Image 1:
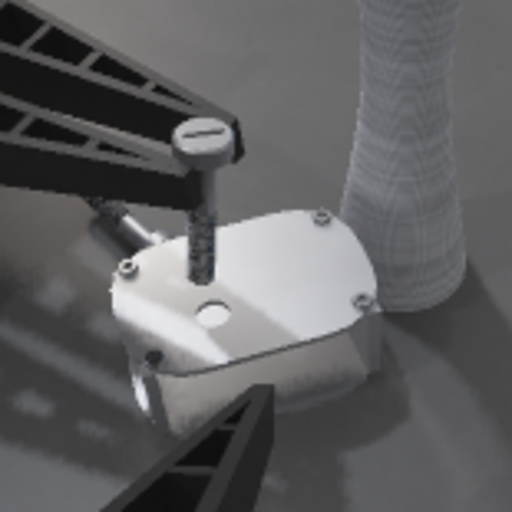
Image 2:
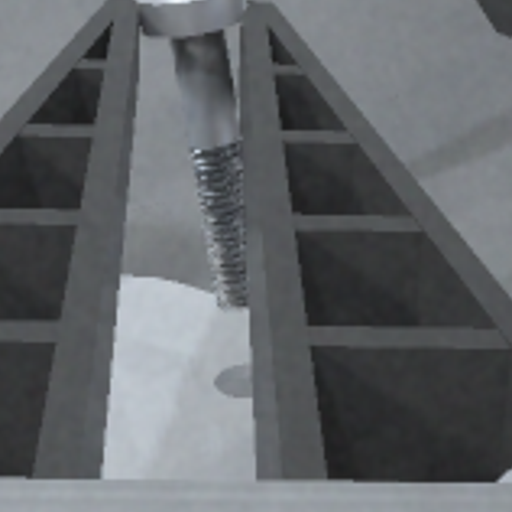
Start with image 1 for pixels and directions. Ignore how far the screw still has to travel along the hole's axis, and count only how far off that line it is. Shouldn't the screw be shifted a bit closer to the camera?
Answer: Yes
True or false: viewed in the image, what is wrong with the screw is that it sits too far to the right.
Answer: False
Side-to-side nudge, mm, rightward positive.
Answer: 1.2 mm
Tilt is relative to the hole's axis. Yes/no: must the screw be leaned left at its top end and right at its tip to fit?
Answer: yes
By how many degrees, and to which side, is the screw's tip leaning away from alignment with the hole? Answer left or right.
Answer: 7 degrees, left
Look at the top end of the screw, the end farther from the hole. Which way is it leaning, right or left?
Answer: Right
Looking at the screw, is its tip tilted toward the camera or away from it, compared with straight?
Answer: toward
